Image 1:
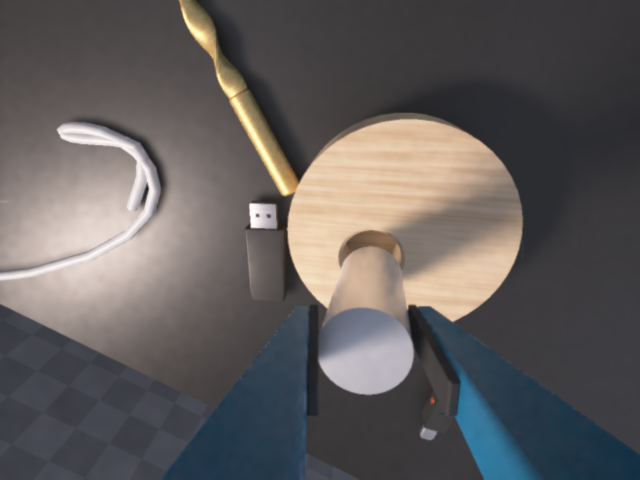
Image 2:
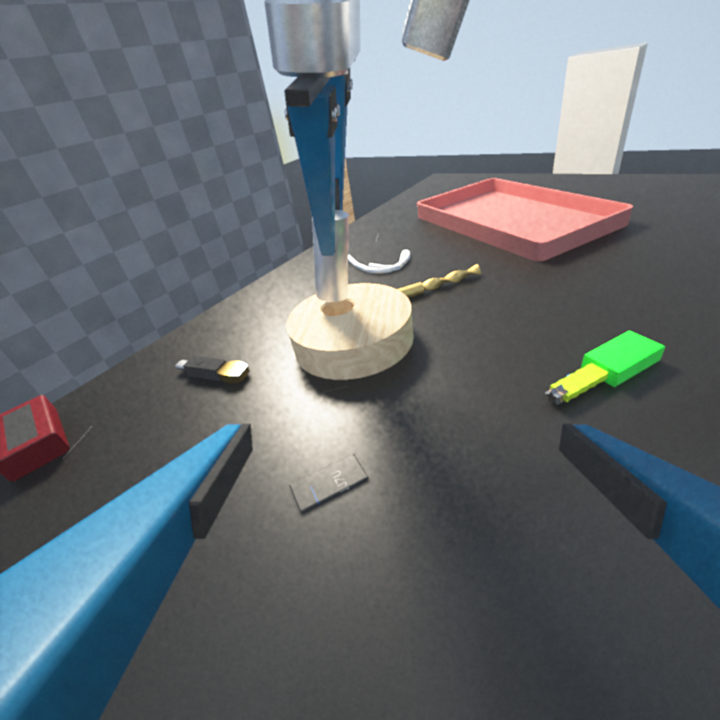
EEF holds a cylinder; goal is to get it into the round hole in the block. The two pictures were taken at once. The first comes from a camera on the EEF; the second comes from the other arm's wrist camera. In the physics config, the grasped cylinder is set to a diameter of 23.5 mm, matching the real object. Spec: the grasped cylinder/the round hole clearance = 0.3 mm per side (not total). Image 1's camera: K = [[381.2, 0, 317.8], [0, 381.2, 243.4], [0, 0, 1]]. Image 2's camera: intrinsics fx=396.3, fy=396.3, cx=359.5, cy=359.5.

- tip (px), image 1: (370,276)
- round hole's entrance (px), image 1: (371,258)
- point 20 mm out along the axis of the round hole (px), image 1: (371,283)
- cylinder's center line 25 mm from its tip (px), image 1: (368,301)
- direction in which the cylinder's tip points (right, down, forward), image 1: [0.16, -0.25, 0.96]
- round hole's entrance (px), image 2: (337,306)
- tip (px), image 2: (331,294)
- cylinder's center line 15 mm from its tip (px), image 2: (331,275)
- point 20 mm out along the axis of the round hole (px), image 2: (332,281)
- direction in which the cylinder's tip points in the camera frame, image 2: [-0.02, 0.81, 0.59]
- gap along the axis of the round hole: 1.0 cm
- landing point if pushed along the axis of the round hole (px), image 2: (334,306)
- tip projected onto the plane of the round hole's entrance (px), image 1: (370,264)
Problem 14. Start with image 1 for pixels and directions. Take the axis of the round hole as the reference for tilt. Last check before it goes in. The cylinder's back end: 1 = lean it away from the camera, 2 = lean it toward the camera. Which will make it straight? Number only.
1
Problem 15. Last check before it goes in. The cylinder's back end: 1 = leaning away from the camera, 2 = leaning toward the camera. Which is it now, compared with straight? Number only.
2
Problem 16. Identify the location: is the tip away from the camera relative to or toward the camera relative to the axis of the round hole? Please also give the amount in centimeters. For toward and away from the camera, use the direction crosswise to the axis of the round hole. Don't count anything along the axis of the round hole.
0.2 cm away
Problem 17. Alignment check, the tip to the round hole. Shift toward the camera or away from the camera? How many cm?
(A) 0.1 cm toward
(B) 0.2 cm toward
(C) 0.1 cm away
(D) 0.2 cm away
B
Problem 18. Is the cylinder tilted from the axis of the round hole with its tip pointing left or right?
right
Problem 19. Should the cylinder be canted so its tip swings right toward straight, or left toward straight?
Left
